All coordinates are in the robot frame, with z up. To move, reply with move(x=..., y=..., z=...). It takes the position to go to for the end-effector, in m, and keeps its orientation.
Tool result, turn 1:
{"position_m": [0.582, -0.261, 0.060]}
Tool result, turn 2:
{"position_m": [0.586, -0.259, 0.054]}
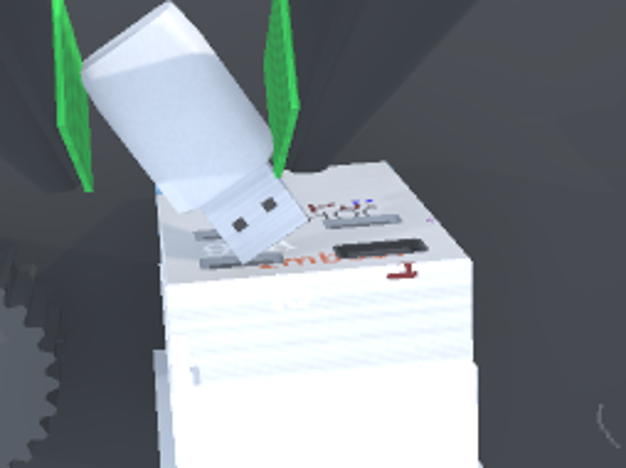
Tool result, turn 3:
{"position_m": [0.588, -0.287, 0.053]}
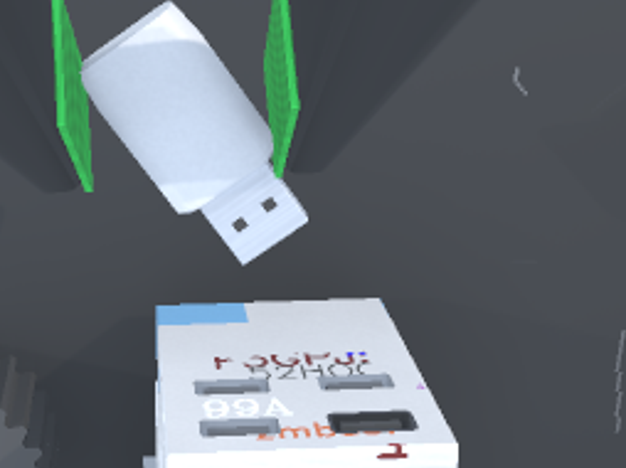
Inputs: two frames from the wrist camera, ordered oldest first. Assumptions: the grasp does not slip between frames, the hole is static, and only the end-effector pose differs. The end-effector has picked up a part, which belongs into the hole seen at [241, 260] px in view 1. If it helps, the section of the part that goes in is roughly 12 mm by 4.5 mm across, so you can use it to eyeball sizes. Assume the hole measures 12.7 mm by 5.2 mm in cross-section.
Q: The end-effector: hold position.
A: move(x=0.588, y=-0.287, z=0.053)
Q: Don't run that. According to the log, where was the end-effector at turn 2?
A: [0.586, -0.259, 0.054]
